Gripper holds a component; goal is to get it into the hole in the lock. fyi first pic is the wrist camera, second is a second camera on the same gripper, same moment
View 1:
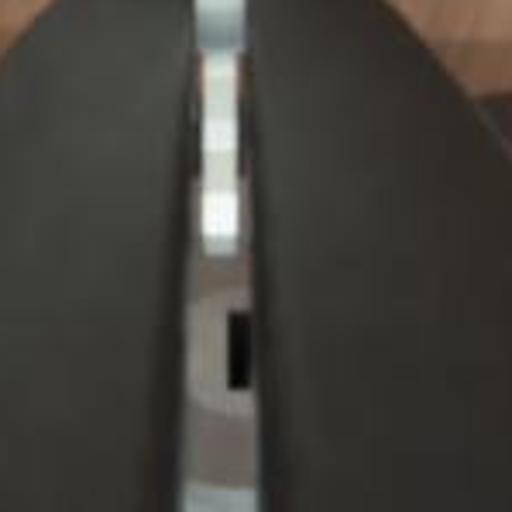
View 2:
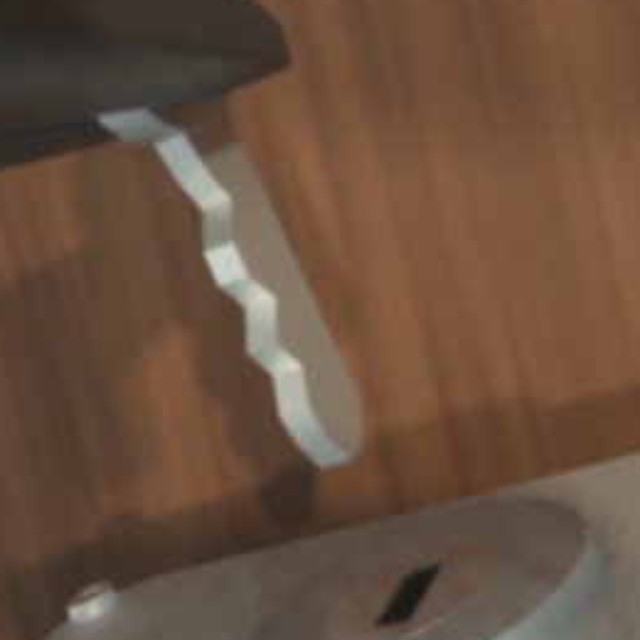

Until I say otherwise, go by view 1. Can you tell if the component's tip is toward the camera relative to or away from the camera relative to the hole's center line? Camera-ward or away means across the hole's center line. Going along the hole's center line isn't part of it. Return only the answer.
away
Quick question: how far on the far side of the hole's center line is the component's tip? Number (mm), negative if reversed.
3.5
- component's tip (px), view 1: [220, 243]
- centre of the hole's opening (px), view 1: [244, 349]
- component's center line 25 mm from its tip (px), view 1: [220, 47]
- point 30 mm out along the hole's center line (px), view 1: [247, 126]
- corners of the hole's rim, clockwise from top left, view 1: [227, 310], [260, 310], [262, 390], [227, 390]
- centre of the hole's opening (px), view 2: [409, 594]
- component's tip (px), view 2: [342, 457]
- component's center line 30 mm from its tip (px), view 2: [185, 116]
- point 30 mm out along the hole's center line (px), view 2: [249, 247]
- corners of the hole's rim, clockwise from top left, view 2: [409, 569], [445, 561], [410, 620], [372, 629]
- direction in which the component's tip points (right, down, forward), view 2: [0.41, 0.91, 0.08]
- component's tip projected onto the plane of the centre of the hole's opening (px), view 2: [398, 577]
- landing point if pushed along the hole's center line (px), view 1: [220, 318]
